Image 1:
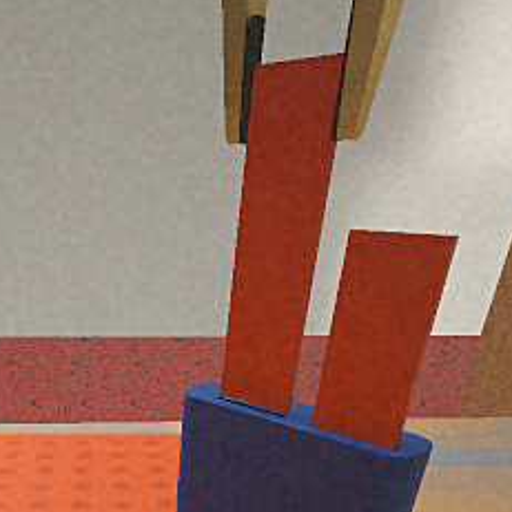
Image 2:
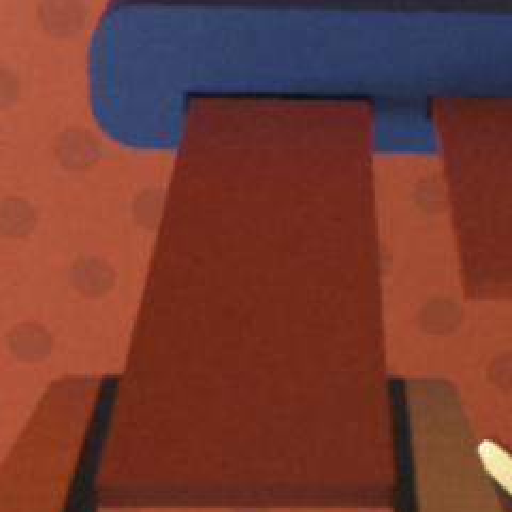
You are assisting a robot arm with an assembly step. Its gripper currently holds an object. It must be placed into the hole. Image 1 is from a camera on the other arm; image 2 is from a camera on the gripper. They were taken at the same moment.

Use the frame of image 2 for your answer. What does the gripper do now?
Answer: It's lined up and straight, so slide it straight in.
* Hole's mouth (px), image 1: [252, 406]
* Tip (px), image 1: [253, 402]
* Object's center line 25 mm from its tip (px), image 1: [263, 329]
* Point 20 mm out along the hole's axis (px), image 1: [260, 348]
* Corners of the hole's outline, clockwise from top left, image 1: [217, 397], [223, 395], [290, 415], [284, 417]
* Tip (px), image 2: [280, 107]
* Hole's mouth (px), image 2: [279, 105]
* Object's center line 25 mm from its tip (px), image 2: [274, 176]
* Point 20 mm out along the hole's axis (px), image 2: [274, 159]
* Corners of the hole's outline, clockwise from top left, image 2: [187, 93], [370, 97], [369, 117], [187, 114]
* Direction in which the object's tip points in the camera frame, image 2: [-0.06, -0.30, 0.95]
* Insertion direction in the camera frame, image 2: [-0.06, -0.30, 0.95]
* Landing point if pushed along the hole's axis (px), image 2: [280, 104]
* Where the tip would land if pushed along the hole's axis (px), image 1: [253, 406]
